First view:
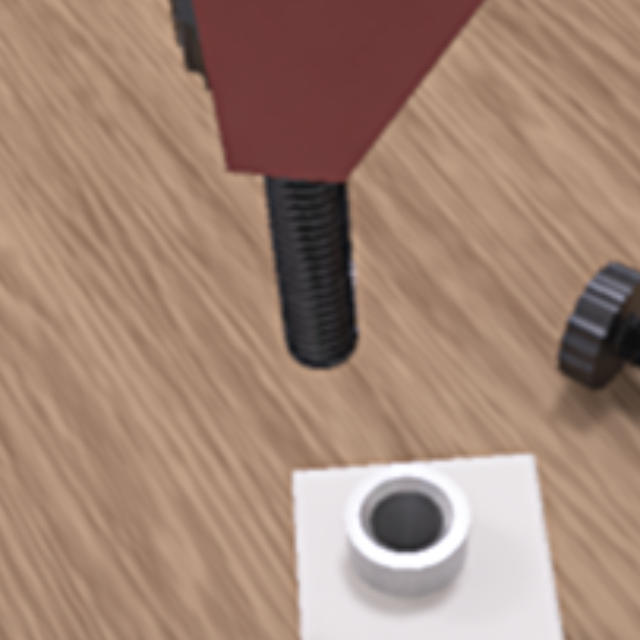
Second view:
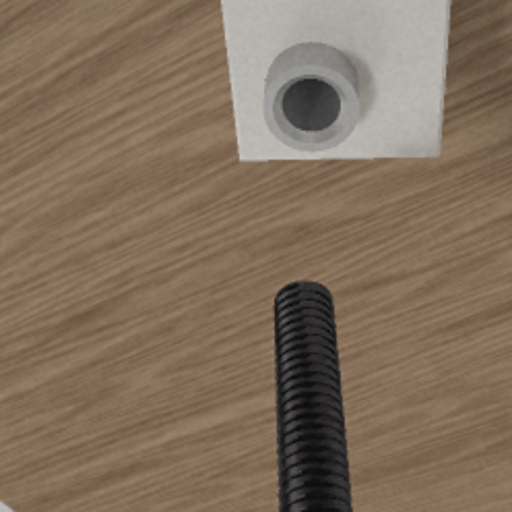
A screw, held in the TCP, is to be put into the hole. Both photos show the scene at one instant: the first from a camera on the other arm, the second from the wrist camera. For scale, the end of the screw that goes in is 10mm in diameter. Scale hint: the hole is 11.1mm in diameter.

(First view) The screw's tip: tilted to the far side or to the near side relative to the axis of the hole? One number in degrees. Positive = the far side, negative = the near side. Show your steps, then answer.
If it were straight, the screw would be seen about 39° from end-on
It's seen about 35° from end-on
Its rear end leans 39 - 35 = 4° to the near side, so its tip points to the far side
Answer: 4
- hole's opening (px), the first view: (406, 515)
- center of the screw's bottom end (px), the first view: (321, 341)
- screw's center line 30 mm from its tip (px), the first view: (307, 196)
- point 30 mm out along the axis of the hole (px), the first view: (401, 391)
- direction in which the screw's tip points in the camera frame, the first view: [0.08, 0.57, 0.82]
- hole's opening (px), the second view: (311, 110)
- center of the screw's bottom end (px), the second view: (303, 301)
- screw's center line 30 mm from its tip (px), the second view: (312, 446)
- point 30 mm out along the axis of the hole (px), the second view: (305, 207)
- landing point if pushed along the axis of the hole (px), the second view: (311, 156)
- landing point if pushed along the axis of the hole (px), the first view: (338, 518)
